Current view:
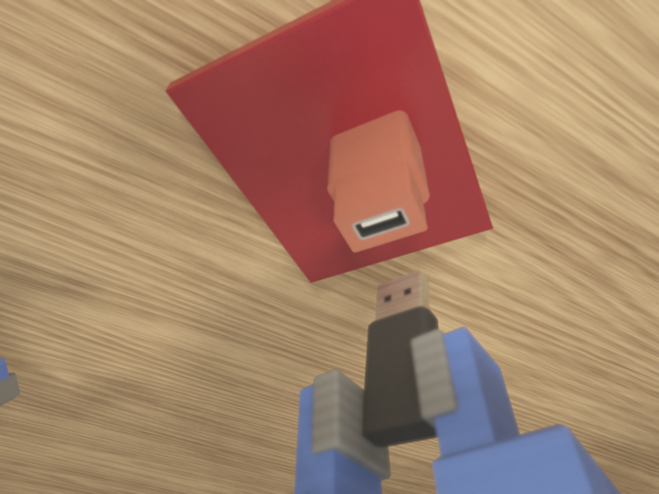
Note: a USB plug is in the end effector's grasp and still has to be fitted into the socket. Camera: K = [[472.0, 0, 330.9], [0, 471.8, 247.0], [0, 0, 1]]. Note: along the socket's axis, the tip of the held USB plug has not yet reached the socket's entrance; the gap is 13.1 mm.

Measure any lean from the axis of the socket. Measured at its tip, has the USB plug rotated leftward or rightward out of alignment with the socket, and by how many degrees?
Rightward, 4°
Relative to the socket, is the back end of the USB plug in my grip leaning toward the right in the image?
No
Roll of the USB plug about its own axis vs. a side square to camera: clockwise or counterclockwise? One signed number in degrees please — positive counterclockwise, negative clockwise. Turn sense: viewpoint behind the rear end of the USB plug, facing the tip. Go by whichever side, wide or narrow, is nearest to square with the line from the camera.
+30
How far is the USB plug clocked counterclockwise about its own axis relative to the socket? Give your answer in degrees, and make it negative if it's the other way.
+10
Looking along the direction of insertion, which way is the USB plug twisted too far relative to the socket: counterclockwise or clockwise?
counterclockwise
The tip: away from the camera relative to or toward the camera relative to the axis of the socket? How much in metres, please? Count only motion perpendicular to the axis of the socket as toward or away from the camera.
Away, 0.008 m
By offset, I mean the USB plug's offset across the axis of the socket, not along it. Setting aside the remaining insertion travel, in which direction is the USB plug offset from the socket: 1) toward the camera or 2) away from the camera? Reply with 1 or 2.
2
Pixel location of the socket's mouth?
(380, 224)
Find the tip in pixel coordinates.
(402, 282)
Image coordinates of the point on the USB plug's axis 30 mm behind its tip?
(402, 394)
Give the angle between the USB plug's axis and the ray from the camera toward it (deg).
48°
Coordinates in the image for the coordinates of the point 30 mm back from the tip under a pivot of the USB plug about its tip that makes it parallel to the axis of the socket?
(413, 396)
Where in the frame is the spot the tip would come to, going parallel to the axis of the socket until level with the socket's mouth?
(398, 245)
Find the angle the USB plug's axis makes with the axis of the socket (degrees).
4°
